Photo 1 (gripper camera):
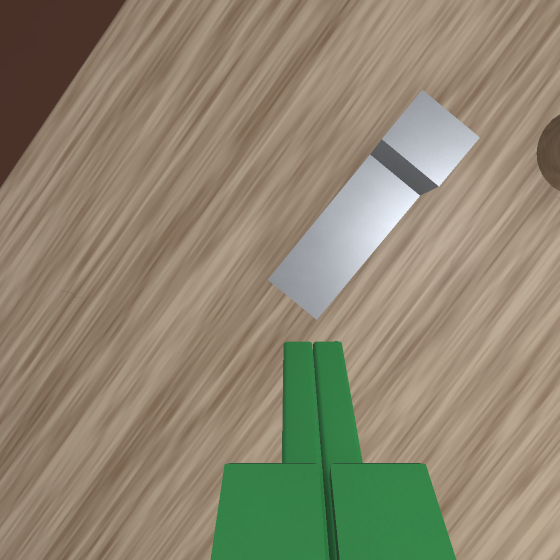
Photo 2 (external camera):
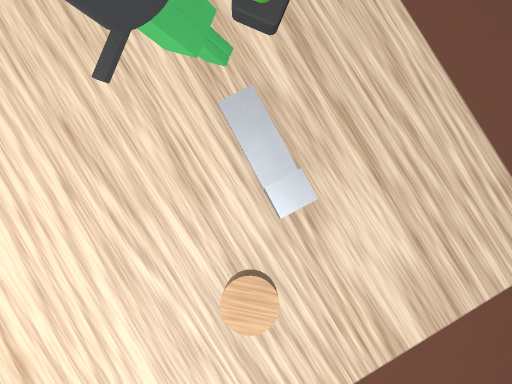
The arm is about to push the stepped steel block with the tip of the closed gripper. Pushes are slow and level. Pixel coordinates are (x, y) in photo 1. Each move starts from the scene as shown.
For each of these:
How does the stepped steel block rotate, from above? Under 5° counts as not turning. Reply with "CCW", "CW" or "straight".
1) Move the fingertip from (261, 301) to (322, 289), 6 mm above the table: CCW
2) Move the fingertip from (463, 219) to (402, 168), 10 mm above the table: CCW
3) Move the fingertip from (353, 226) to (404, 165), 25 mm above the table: straight
